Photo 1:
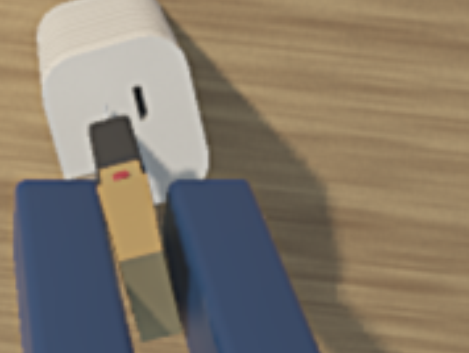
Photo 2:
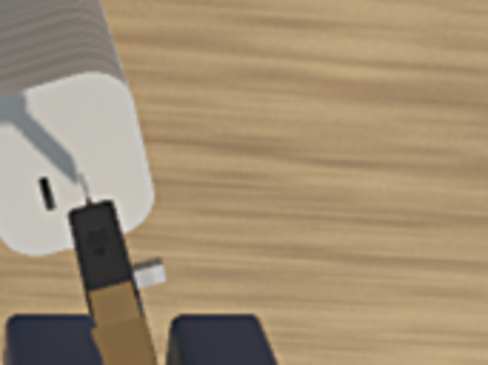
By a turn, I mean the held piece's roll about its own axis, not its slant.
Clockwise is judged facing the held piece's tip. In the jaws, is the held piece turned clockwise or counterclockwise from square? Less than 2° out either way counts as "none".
clockwise
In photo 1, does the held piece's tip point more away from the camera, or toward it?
away
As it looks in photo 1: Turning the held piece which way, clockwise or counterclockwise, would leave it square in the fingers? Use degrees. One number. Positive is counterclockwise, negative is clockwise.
-17
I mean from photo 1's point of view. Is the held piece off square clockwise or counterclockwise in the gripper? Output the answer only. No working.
counterclockwise
